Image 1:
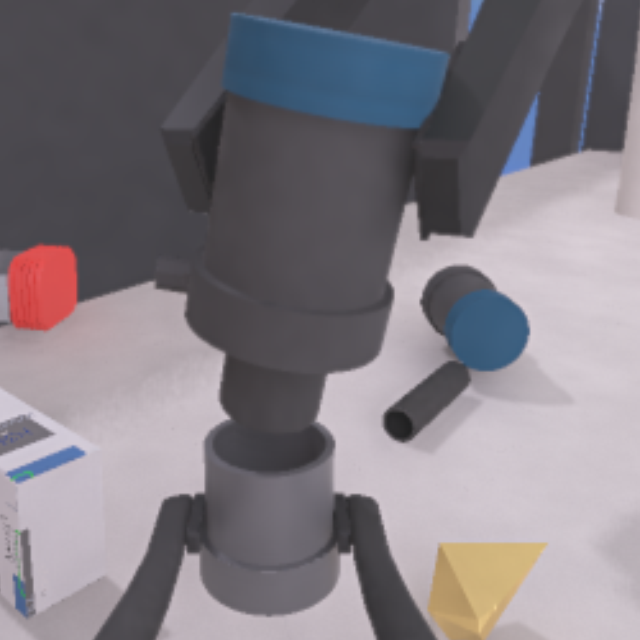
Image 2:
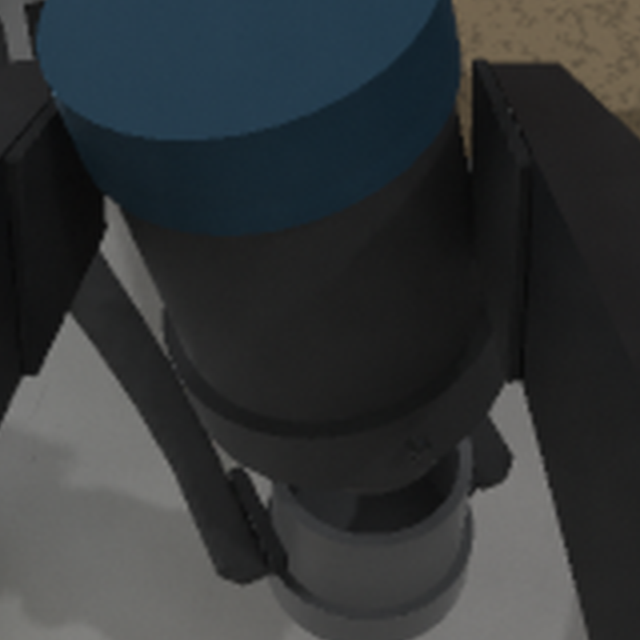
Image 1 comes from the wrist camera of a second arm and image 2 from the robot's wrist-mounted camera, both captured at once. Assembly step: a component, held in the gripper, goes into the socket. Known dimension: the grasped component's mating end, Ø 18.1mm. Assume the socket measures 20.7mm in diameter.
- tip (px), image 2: (374, 427)
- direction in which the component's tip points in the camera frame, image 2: [0.19, 0.76, 0.62]
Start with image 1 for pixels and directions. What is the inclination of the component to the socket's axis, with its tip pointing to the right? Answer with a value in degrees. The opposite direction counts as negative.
-9.9
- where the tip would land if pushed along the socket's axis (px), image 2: (373, 458)
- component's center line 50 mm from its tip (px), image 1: (322, 128)
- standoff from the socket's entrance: 6.9 mm
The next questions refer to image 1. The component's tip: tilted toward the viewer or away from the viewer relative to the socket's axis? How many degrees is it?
away, 4.3°
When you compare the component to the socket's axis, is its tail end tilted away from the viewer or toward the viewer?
toward
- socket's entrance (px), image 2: (371, 457)
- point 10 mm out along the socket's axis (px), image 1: (269, 391)
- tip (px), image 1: (268, 406)
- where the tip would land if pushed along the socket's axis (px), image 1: (268, 441)
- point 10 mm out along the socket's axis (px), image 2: (372, 411)
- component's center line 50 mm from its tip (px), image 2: (275, 116)
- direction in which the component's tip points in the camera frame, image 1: [-0.17, 0.92, 0.35]
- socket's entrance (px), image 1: (269, 441)
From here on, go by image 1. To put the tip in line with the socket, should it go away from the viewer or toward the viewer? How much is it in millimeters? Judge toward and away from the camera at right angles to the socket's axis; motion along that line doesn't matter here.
toward, 0.3 mm
